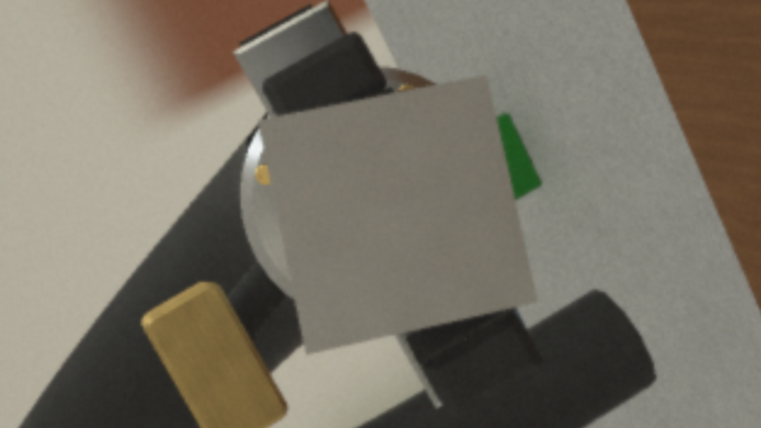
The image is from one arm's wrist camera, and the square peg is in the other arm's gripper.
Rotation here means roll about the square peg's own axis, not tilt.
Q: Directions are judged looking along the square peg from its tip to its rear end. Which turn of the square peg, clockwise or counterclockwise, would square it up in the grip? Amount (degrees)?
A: Counterclockwise, 18.0°
